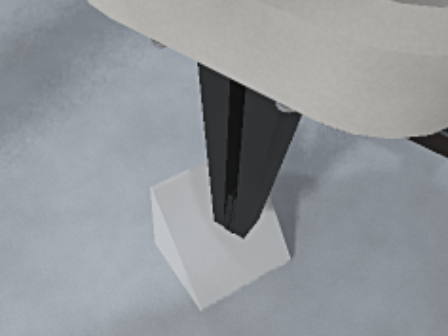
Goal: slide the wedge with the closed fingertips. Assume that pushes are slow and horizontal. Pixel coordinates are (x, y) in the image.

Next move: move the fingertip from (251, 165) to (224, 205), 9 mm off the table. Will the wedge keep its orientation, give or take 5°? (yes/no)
yes
